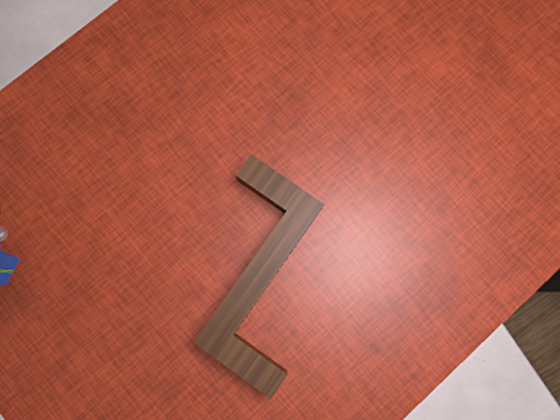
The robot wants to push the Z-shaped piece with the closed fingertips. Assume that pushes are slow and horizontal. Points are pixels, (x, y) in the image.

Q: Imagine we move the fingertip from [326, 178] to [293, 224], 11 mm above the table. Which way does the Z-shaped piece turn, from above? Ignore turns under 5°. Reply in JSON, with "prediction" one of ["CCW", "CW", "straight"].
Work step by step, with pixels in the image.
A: In the image, it goes mostly down.
The center of mass is at [260, 272].
The push's line passes through the center of mass.
Pushing down, through the center of mass, slides it with almost no turn.
Answer: {"prediction": "straight"}
